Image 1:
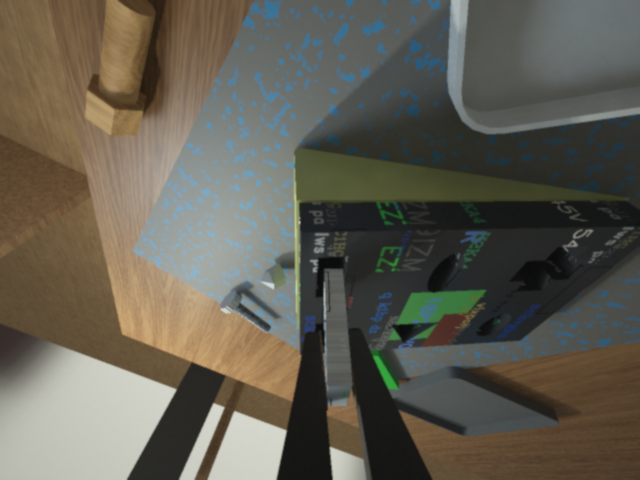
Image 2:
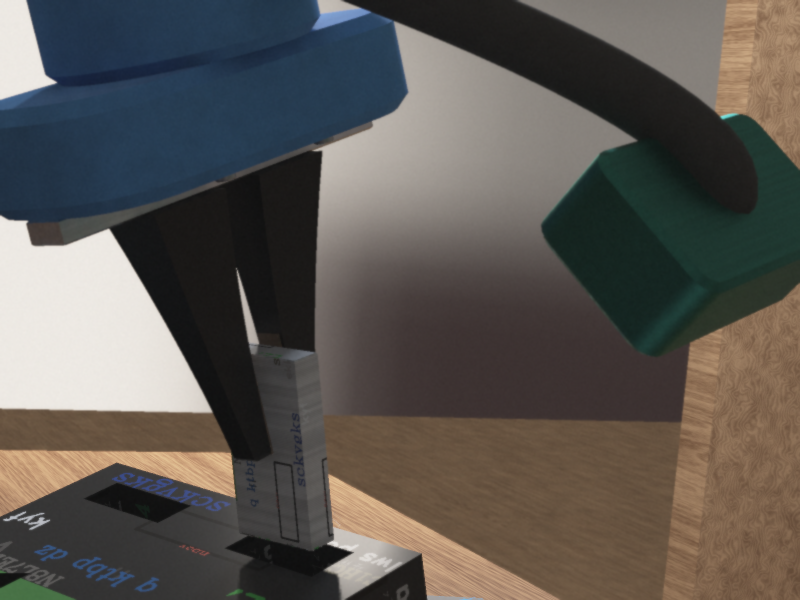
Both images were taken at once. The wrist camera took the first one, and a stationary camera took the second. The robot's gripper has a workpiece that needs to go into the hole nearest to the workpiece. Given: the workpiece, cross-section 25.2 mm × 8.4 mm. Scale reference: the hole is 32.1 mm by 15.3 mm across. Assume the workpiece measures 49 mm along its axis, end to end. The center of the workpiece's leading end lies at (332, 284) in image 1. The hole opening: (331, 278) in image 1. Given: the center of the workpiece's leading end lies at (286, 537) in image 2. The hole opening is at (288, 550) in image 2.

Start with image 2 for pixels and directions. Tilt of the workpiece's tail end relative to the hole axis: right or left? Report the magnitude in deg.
2.7° right

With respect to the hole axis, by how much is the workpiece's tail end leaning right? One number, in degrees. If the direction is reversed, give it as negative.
+2.7

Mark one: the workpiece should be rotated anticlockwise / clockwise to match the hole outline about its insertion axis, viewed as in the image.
clockwise

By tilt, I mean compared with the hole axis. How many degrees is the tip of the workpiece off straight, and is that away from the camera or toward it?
3.9°, toward the camera

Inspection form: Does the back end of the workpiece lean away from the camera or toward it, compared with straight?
The back end leans 3.9° away from the camera.
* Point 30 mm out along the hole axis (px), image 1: (340, 335)
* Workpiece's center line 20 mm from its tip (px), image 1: (334, 322)
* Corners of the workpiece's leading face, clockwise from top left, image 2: (239, 534), (261, 523), (334, 540), (312, 551)
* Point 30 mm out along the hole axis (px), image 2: (272, 441)
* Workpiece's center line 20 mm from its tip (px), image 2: (279, 462)
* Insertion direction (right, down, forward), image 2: [0.11, 0.94, 0.31]
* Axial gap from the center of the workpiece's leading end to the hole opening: 3.7 mm
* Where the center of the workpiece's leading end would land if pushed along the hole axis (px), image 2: (288, 550)
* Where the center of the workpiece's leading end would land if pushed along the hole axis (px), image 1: (331, 278)
